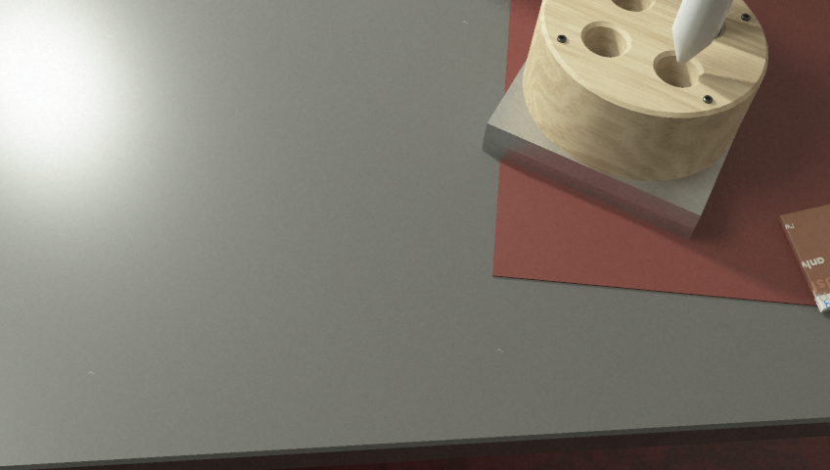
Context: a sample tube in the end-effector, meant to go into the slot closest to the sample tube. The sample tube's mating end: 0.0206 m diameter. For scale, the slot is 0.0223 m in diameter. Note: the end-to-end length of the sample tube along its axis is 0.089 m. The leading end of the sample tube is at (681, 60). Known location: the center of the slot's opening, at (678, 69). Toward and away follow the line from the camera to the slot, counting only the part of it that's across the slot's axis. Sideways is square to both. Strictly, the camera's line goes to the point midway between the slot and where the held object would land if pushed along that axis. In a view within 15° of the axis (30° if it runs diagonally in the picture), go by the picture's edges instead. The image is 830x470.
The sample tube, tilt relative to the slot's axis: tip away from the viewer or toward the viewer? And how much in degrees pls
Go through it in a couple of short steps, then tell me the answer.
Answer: Tip at (681, 60)
30 mm back along its center line: (700, 15)
If it were straight, that would be at (700, 15)
The difference has a component of 0.2 px toward the viewer
At about 1.37 px/mm, that's 0.2 / 1.37 = 0.1 mm
Its back end leans asin(0.1 / 30) = 0° that way
Answer: 0°
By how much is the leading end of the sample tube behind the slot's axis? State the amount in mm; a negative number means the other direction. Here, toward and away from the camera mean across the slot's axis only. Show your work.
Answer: Tip at (681, 60), slot at (678, 69)
Gap along the axis ≈ 5.4 mm
Pushed straight in, it lands at (678, 67)
Its miss has a component of 1.0 px away from the viewer
Scale that way ≈ 1.36 px/mm
Offset = 1.0 / 1.36 = 0.7 mm
Answer: 0.7
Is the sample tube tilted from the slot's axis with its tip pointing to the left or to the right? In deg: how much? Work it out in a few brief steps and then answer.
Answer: Tip at (681, 60)
30 mm back along its center line: (700, 15)
If it were straight, that would be at (700, 15)
The difference has a component of 0.0 px to the left
At about 2.13 px/mm, that's 0.0 / 2.13 = 0.0 mm
Its back end leans asin(0.0 / 30) = 0° that way
Answer: 0°
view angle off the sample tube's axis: 48°
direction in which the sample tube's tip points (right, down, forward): [-0.11, 0.59, 0.80]
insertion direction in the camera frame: [-0.11, 0.59, 0.80]
